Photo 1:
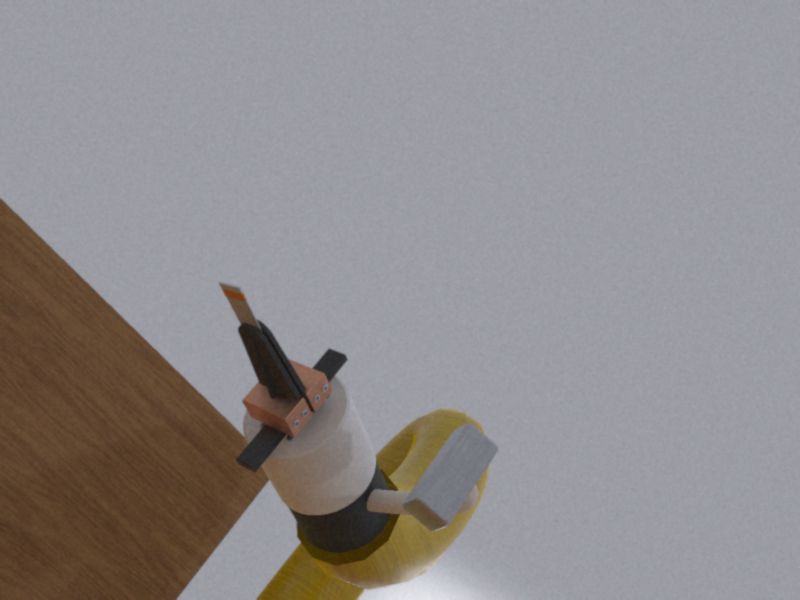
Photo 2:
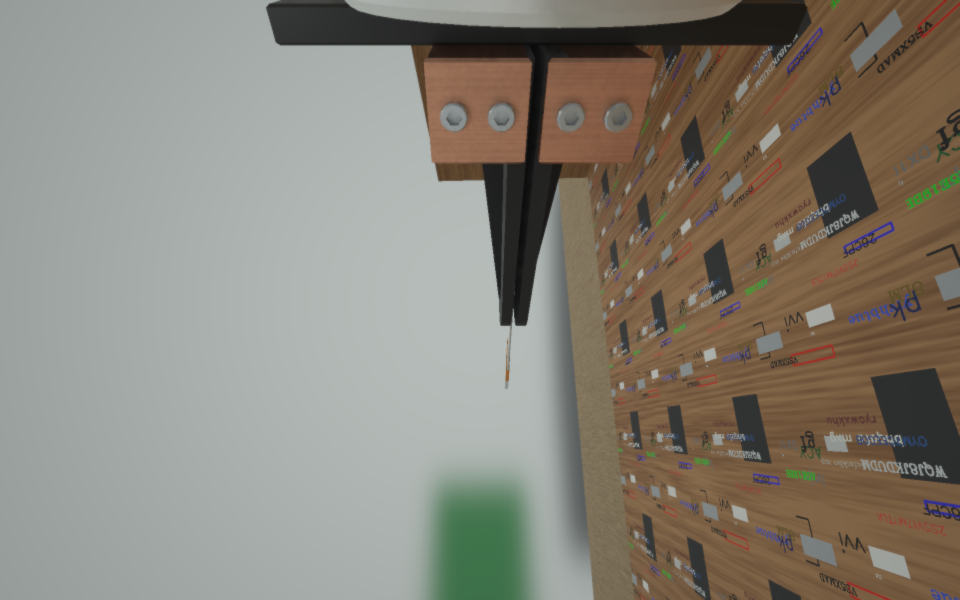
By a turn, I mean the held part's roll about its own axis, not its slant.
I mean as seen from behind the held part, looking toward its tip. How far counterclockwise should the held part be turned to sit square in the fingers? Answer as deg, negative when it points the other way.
4.5
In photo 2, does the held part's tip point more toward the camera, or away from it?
Away
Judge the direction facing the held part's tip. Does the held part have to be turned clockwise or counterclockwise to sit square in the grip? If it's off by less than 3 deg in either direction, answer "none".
Clockwise
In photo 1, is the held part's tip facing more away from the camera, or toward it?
Toward
